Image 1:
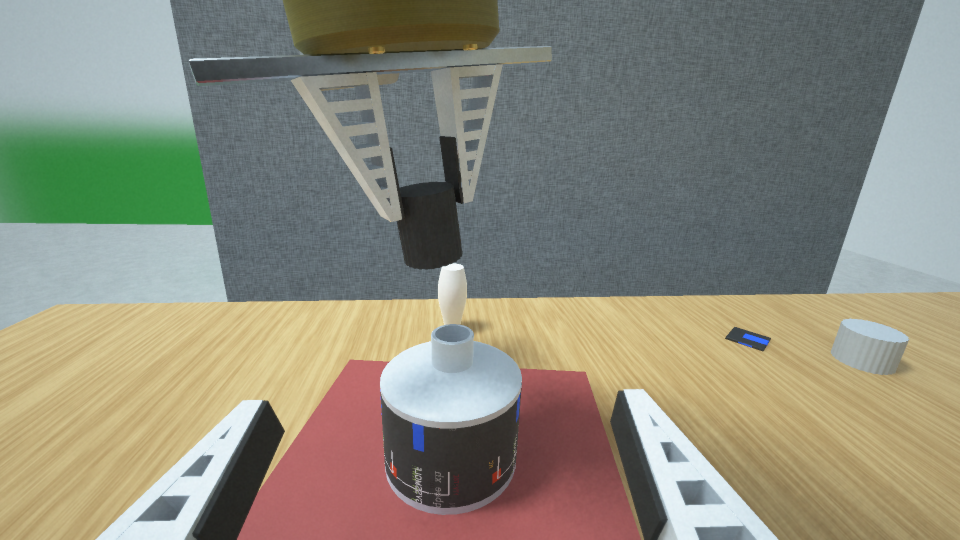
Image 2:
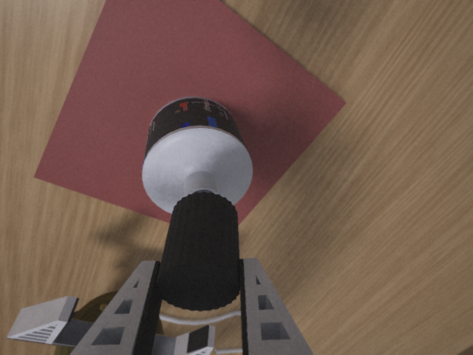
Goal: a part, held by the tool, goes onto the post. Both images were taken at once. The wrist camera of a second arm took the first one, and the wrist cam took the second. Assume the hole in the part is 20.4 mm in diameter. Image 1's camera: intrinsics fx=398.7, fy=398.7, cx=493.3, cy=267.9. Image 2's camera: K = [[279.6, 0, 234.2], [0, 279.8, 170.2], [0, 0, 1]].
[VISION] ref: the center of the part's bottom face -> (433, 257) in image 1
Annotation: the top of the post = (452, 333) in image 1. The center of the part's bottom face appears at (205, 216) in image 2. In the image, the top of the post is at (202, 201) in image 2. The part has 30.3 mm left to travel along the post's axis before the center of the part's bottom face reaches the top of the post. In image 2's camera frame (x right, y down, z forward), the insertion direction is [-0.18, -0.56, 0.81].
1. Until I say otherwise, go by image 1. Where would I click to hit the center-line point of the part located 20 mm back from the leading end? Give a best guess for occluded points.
(426, 214)

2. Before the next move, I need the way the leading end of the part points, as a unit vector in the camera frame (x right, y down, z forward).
[0.09, 0.91, 0.41]

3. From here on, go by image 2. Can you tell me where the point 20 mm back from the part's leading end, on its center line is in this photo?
(201, 258)

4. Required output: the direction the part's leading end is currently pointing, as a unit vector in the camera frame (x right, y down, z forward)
[-0.02, -0.58, 0.81]

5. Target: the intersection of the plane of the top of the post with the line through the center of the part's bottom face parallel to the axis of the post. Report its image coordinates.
(199, 173)

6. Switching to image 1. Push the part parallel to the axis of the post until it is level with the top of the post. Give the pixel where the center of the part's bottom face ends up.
(434, 317)

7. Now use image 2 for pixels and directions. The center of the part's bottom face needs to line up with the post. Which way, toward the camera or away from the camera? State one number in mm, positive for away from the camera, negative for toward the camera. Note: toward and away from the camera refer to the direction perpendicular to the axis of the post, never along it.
17.8

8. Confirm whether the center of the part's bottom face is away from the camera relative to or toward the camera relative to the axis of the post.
Toward

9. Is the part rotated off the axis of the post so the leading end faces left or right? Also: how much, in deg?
9 degrees right

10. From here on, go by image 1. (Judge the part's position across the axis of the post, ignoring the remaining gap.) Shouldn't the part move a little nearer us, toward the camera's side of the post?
Yes

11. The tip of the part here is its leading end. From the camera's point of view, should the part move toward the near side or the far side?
Toward the near side.

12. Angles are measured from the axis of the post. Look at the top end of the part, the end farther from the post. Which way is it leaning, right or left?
Left

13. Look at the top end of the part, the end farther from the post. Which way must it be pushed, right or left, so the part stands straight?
Right
